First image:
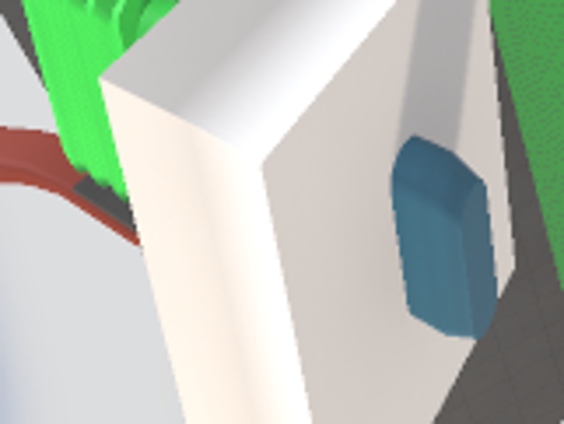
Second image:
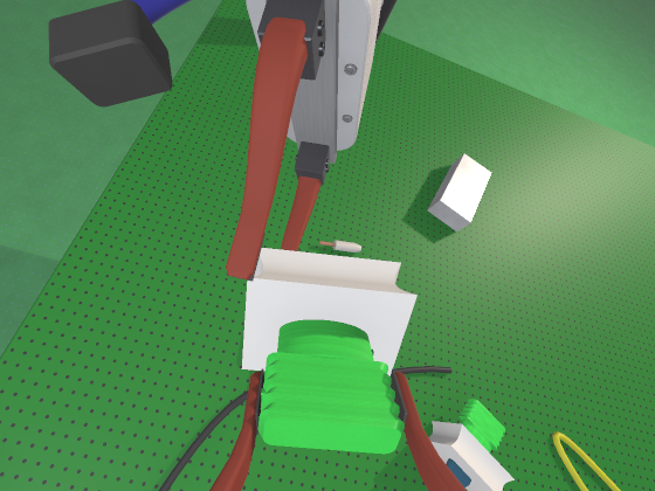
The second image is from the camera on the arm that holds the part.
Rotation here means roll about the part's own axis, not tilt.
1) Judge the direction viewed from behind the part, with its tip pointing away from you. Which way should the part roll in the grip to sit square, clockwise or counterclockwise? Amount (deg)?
counterclockwise, 7°
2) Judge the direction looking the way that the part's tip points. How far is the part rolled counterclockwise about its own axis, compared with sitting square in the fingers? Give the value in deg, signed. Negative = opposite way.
-7
